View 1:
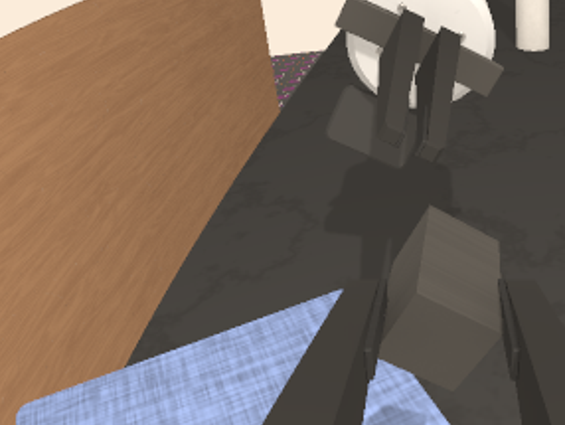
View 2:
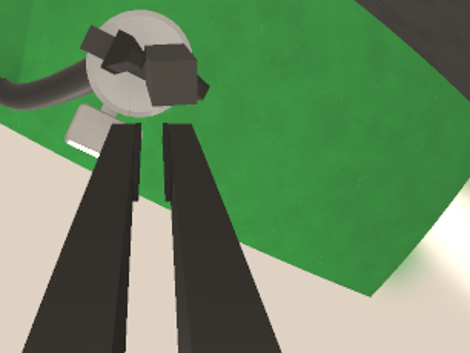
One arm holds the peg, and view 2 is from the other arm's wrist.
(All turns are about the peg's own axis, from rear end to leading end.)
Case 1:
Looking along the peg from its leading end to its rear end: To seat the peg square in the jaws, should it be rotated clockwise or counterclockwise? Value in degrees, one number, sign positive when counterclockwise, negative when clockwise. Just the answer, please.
-30
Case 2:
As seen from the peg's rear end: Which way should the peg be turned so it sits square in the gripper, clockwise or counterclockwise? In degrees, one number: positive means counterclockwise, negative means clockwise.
+30
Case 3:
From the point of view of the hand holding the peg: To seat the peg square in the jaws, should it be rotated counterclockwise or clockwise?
counterclockwise
